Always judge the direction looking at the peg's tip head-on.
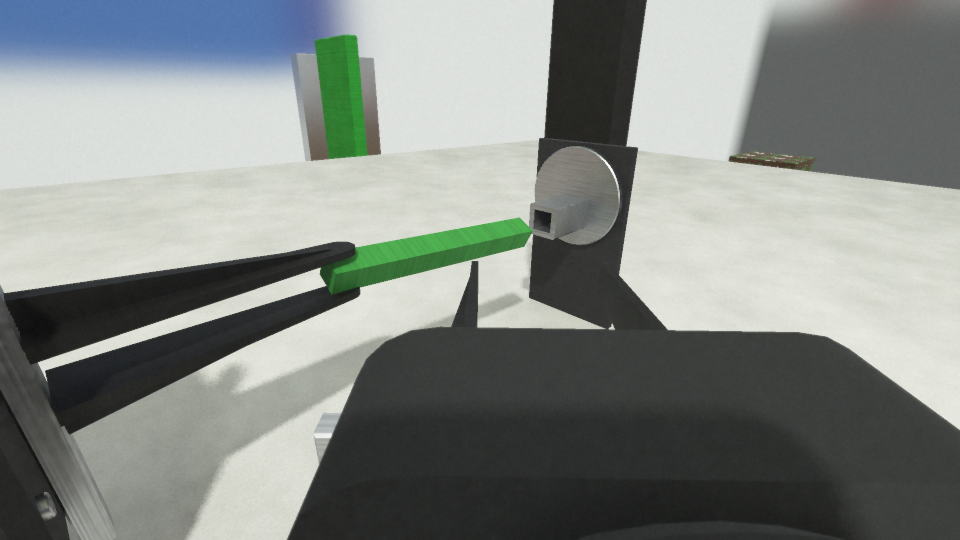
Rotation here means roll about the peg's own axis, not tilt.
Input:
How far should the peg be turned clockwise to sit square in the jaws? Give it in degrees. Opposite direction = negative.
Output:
26
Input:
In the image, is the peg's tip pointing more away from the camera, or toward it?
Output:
away
